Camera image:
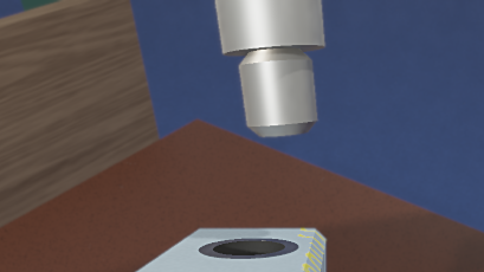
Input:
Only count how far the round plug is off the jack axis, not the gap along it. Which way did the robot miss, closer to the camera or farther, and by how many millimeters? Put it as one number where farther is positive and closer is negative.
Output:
+4.4 mm
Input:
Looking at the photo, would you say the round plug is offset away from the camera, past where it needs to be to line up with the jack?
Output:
Yes
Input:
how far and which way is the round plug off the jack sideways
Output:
7.5 mm right
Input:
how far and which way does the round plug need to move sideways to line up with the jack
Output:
7.5 mm left
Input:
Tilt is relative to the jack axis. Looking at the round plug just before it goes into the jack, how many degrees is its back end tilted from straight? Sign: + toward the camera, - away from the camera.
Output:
+3°
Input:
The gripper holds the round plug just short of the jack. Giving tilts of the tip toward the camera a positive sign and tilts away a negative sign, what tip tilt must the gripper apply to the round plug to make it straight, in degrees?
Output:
+3°
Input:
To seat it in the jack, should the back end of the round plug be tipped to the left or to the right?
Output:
right
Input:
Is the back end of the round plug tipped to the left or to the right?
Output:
left
